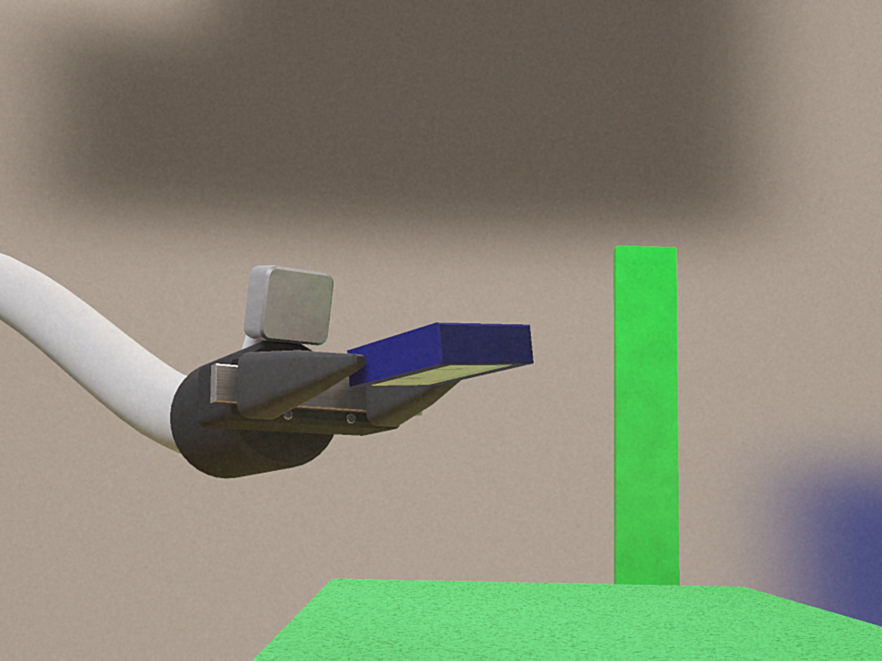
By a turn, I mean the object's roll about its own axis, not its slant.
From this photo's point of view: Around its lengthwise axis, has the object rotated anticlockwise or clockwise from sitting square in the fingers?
anticlockwise
